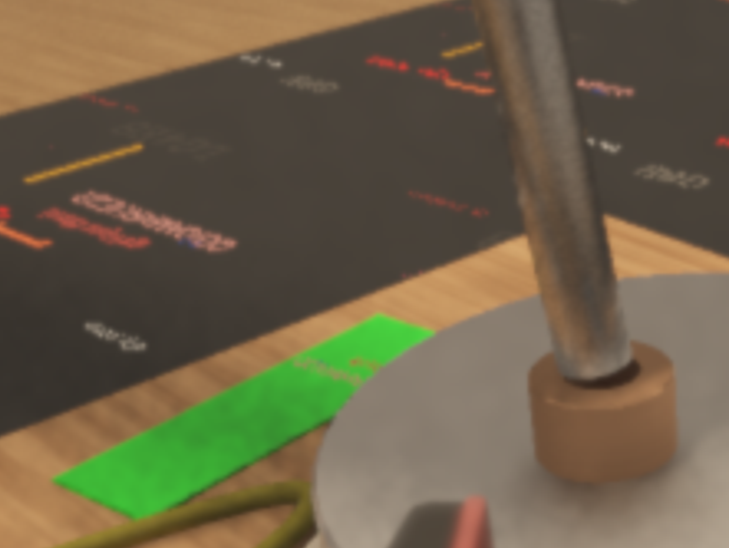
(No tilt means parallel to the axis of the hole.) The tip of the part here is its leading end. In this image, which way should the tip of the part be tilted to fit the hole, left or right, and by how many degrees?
Left, 7 degrees
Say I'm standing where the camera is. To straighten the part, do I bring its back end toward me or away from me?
Toward
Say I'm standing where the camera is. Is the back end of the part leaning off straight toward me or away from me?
Away
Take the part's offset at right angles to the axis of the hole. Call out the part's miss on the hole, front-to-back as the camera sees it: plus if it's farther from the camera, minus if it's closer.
-2.2 mm
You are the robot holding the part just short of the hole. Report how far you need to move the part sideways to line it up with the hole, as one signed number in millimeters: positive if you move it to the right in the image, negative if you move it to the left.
+0.8 mm
